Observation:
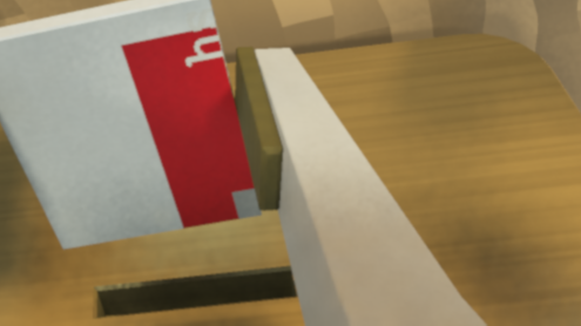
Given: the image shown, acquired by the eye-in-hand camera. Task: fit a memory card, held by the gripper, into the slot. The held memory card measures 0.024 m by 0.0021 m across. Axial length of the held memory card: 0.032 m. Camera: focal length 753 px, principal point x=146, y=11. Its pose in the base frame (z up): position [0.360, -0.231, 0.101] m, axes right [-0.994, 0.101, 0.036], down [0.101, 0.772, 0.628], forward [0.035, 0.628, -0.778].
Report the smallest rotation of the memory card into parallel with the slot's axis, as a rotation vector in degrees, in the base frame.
[-4, 0, -6]
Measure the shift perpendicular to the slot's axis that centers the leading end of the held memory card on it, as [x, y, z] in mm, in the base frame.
[-2.6, -0.1, 1.2]
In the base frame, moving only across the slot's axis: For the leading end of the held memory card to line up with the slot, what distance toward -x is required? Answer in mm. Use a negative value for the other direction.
+2.6
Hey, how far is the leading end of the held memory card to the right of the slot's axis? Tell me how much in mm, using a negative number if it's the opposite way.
-2.5
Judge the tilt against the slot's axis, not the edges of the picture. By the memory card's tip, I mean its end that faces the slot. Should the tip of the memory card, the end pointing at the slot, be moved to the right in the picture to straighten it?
No
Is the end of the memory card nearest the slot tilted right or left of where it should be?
right
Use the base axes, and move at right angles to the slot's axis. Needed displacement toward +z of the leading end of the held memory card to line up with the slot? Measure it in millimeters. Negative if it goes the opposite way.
+1.2
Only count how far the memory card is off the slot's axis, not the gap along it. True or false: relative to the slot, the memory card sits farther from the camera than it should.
True
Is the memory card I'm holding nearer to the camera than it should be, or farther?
It's farther than it should be.
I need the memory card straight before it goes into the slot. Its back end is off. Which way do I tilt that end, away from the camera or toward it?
Toward the camera.
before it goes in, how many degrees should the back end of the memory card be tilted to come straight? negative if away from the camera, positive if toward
+4°
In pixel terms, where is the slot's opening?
x=194, y=291
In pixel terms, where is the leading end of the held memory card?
x=161, y=226
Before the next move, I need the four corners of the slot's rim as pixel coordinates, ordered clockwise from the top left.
x=96, y=289, x=291, y=268, x=296, y=294, x=96, y=315
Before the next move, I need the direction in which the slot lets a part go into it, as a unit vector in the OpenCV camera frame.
[0.14, 0.77, 0.63]
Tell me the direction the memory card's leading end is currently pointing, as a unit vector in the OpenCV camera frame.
[0.24, 0.79, 0.57]
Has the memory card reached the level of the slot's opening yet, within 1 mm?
No
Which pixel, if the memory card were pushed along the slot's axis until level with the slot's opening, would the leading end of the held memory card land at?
x=173, y=285
